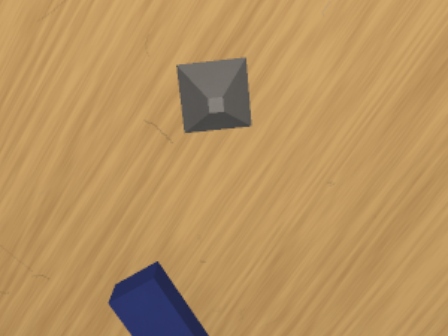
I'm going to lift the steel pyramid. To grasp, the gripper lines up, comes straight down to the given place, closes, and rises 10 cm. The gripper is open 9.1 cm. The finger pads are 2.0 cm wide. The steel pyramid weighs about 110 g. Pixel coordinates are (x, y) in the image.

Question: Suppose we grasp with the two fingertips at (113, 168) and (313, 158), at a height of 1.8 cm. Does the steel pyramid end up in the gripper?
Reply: No
